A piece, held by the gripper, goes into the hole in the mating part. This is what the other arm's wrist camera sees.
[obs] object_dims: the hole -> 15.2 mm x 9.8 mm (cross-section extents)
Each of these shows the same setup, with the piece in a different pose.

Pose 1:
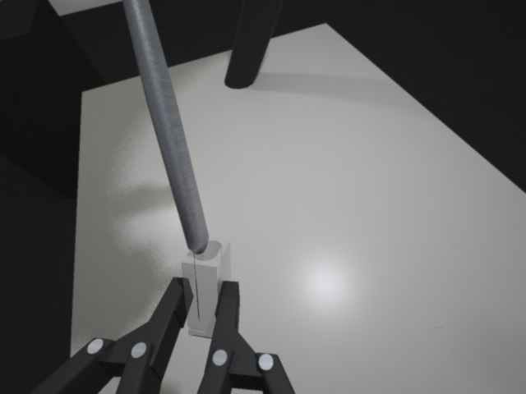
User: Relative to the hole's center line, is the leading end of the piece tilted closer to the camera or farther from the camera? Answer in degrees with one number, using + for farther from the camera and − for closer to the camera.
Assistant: -3.7
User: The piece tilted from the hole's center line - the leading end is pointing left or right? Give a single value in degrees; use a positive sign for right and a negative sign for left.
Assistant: 9.4

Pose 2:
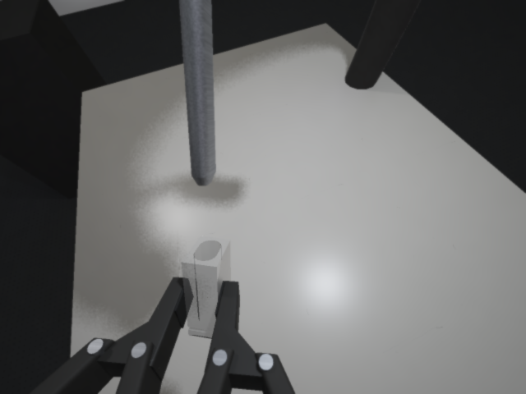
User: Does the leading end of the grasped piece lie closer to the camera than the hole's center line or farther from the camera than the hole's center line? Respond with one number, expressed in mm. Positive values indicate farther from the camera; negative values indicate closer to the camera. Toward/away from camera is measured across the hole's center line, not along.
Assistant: 0.0
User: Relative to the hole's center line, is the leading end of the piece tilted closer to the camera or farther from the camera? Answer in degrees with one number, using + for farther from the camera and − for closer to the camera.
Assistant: 0.0
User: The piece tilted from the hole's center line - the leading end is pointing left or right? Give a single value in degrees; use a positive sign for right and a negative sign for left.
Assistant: 0.0

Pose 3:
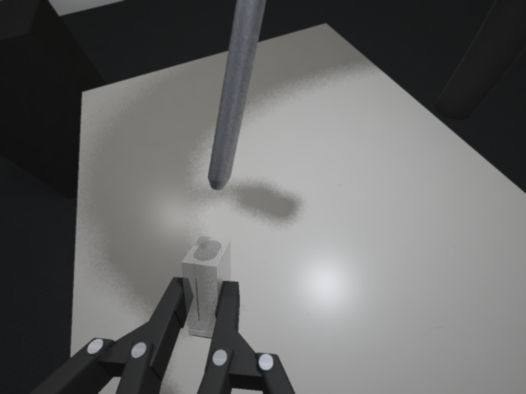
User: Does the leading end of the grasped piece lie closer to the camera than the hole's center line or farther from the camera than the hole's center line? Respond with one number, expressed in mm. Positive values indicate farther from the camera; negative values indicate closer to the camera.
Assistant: -3.2
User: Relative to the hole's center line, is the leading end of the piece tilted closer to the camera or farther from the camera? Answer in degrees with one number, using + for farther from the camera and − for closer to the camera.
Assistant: 0.0
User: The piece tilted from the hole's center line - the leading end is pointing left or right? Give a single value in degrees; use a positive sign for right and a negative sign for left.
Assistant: -11.0

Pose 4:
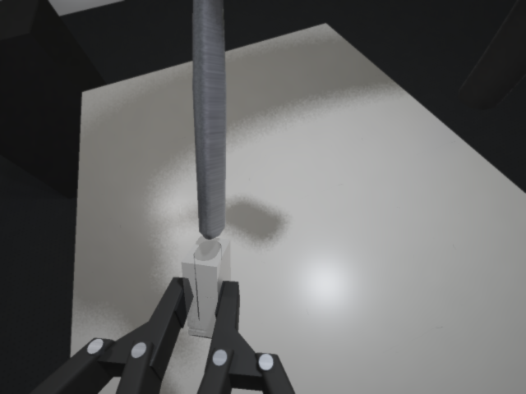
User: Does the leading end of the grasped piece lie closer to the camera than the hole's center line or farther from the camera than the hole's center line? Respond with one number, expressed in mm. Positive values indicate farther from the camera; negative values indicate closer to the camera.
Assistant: 5.5
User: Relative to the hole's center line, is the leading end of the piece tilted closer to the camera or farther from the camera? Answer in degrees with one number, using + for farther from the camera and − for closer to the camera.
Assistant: 2.2
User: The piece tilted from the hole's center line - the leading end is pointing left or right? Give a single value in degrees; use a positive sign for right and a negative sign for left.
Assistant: -1.0

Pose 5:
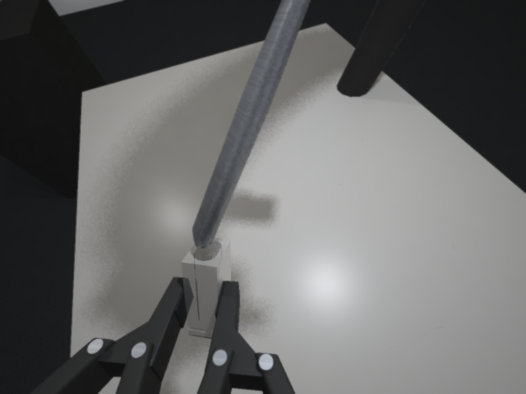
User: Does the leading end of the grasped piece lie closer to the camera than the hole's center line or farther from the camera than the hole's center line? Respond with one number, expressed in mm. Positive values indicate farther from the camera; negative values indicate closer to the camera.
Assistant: -1.3
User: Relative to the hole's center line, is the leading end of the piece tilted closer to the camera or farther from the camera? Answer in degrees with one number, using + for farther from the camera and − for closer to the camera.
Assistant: 8.3
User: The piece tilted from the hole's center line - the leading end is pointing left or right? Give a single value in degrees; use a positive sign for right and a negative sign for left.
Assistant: -19.7

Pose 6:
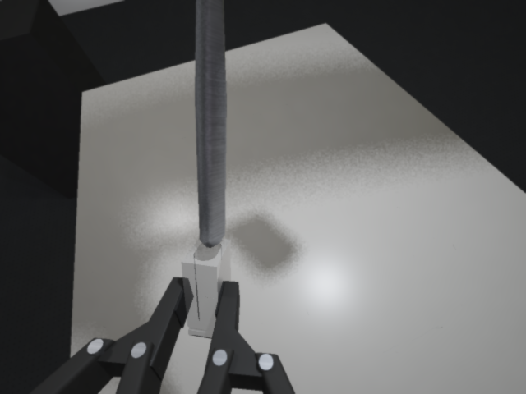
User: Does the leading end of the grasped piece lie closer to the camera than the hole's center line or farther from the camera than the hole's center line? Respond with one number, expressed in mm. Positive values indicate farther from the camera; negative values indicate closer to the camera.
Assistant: 2.8
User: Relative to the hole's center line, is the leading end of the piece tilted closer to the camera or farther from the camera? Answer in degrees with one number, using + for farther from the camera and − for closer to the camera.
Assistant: -0.9
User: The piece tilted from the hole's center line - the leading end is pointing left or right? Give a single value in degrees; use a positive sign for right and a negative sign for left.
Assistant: -1.4

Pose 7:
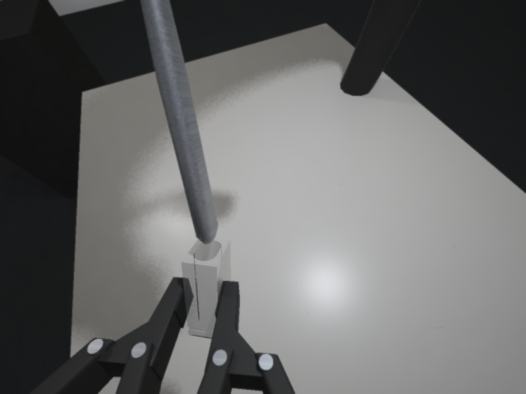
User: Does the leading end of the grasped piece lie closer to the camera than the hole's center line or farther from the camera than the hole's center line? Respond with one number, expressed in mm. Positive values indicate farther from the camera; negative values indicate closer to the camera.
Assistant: -2.8
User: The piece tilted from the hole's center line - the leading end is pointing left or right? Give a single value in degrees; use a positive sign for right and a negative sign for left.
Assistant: 8.7

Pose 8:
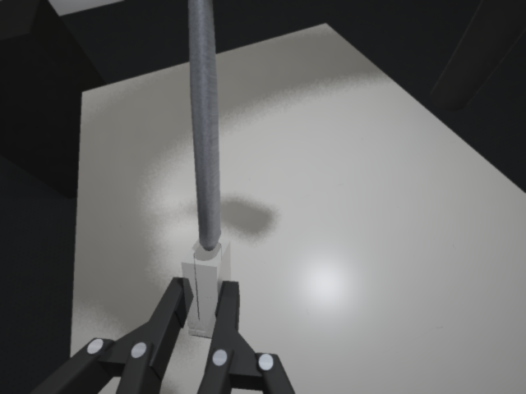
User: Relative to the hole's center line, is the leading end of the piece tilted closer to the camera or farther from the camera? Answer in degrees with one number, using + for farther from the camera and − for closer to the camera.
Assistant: 0.0
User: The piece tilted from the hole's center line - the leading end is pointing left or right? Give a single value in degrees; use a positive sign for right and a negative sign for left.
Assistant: -0.1
